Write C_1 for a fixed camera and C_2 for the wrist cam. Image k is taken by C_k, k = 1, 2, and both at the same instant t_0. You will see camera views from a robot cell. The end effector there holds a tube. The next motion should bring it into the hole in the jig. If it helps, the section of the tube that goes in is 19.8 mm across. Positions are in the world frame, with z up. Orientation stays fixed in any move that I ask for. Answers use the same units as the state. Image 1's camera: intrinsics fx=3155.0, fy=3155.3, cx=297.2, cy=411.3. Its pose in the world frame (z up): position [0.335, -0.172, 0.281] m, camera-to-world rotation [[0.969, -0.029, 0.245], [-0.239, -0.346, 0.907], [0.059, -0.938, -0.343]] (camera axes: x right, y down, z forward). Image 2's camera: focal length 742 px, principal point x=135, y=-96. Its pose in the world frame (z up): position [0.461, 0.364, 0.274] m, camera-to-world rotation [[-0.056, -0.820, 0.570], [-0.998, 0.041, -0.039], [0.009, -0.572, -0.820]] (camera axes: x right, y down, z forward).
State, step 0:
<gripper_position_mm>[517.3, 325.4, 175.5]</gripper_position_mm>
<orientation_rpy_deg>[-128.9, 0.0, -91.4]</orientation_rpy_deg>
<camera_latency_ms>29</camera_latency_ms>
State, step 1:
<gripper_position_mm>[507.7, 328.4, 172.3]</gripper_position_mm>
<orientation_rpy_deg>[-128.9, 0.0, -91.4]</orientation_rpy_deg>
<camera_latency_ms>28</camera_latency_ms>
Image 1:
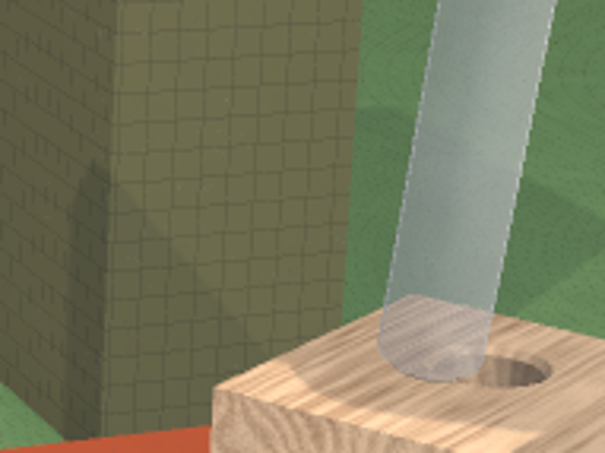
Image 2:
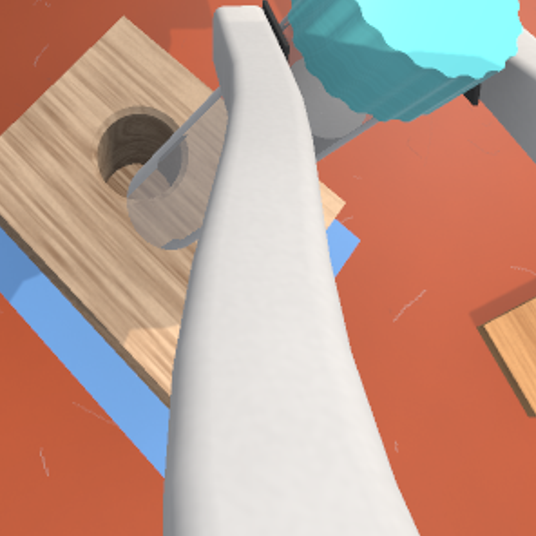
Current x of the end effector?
507.7
